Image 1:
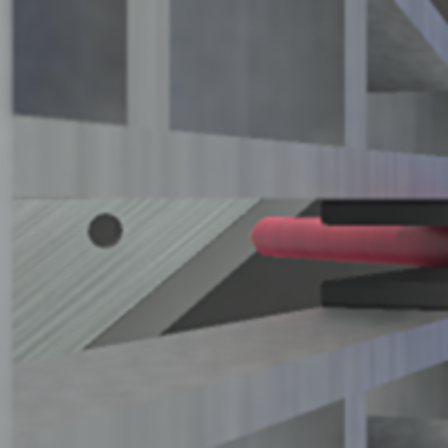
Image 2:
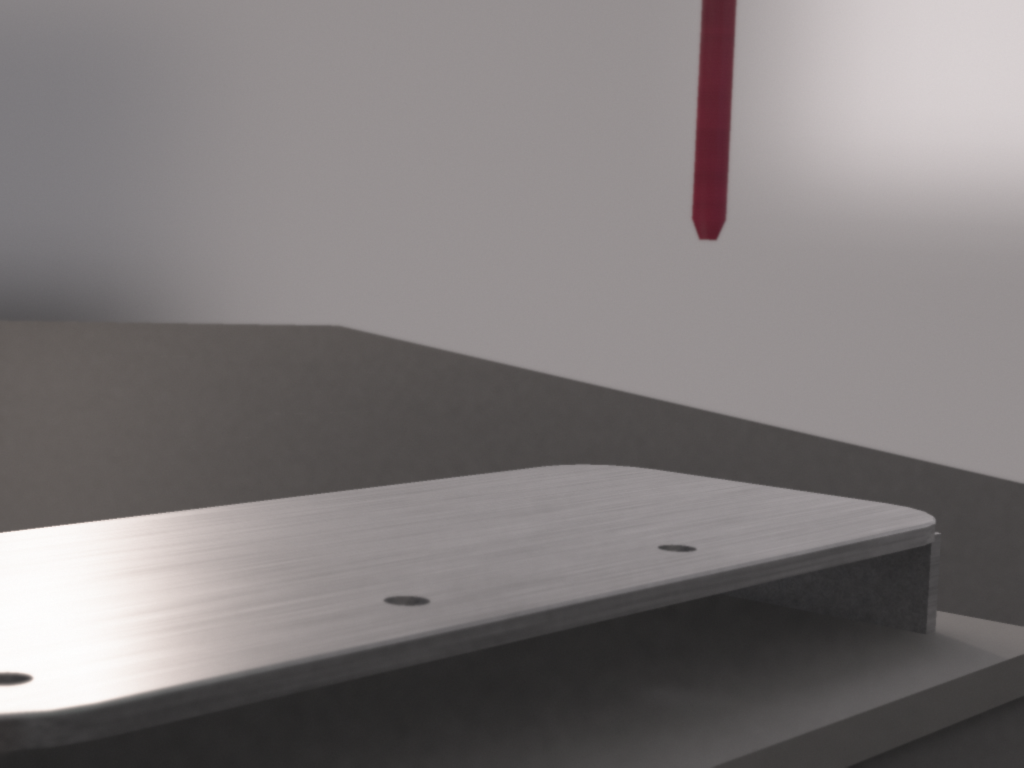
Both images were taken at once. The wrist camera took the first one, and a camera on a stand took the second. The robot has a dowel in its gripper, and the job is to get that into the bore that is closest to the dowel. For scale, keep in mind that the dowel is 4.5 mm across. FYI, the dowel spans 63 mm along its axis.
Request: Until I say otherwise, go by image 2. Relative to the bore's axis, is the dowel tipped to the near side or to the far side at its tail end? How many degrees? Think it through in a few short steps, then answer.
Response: If it were straight, the dowel would be seen about 90° from end-on
It's seen about 90° from end-on
Its tail end leans 90 - 90 = 0°
So: 0 deg
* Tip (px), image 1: (258, 235)
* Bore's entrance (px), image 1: (105, 230)
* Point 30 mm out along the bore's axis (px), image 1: (201, 235)
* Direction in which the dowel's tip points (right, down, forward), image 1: [-0.66, 0.00, 0.75]
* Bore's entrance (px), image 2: (677, 548)
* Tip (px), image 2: (708, 240)
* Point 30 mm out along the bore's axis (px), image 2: (687, 319)
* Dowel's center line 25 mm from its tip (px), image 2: (717, 44)
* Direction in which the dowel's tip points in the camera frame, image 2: [-0.04, 1.00, 0.09]
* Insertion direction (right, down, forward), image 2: [-0.04, 1.00, 0.09]
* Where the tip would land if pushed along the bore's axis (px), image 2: (693, 548)
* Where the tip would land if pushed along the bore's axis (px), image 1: (121, 229)
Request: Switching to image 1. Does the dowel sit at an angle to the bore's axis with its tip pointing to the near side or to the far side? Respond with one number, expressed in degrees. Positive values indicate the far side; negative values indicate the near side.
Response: 0
